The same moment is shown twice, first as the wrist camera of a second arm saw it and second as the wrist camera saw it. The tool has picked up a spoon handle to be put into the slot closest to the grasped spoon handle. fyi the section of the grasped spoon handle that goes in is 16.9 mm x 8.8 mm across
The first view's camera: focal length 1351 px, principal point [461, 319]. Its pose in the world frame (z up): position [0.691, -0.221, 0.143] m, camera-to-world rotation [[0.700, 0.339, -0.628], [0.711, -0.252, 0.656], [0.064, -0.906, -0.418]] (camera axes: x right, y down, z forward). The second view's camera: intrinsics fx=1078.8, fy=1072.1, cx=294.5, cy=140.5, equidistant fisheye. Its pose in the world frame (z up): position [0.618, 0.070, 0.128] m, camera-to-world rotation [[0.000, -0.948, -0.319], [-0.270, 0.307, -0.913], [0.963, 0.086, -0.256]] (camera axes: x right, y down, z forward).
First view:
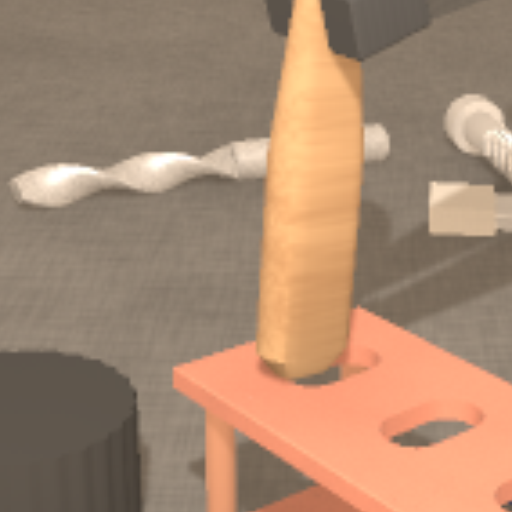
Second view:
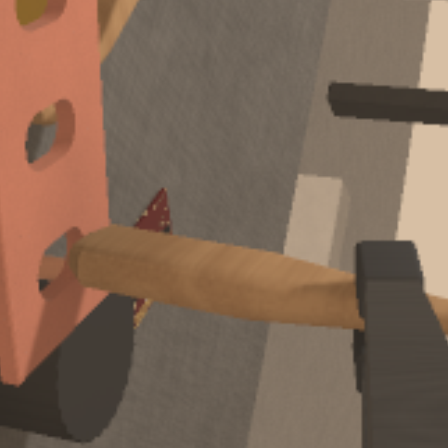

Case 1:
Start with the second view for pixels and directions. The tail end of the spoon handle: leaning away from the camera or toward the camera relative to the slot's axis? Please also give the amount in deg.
toward, 4°
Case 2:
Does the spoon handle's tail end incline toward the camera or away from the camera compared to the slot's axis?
toward
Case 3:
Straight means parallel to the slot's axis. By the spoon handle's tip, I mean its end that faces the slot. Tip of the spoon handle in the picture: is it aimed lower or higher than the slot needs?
higher
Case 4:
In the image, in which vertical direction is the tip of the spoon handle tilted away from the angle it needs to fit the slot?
Up
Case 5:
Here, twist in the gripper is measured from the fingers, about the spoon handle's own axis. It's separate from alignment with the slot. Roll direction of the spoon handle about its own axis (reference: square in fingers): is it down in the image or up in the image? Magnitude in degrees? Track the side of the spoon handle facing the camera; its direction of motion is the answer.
0°
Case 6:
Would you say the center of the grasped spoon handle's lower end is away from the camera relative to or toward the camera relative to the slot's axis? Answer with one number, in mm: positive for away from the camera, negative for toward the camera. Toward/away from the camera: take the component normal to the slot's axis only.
5.7
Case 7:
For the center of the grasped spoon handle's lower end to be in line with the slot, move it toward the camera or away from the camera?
toward
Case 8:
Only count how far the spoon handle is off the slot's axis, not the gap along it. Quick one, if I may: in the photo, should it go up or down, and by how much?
Down, 2.8 mm
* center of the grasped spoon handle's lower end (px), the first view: [301, 369]
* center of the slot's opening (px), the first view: [330, 364]
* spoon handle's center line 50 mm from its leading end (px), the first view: [322, 67]
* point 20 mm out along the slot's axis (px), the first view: [333, 254]
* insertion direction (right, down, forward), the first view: [-0.06, 0.91, 0.42]
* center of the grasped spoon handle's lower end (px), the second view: [81, 251]
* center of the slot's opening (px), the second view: [62, 263]
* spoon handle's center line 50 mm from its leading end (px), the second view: [334, 298]
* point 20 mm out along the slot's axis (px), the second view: [162, 277]
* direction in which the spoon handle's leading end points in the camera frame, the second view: [-0.94, -0.13, 0.32]
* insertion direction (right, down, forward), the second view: [-0.96, -0.09, 0.26]
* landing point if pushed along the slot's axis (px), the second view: [77, 250]
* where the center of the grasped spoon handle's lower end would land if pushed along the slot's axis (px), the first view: [301, 374]
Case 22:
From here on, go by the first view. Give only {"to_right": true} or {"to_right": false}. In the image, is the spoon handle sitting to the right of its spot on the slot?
{"to_right": false}
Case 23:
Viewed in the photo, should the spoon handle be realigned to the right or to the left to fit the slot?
Right
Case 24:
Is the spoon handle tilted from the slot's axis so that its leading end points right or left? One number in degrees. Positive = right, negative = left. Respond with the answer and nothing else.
-3
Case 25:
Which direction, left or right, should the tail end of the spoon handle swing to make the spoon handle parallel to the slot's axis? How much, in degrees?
left, 3°
